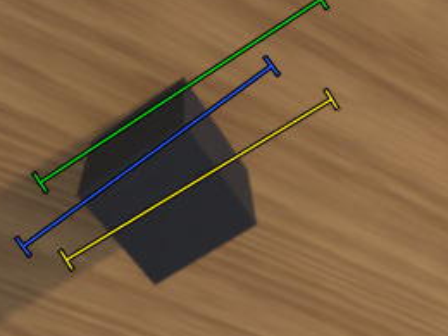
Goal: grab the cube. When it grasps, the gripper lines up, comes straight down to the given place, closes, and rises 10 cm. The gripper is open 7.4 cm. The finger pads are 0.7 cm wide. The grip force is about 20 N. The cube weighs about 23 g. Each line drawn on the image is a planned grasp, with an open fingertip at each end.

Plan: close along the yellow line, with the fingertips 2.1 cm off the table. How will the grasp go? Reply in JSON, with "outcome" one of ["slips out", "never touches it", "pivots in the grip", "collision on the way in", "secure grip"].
{"outcome": "secure grip"}
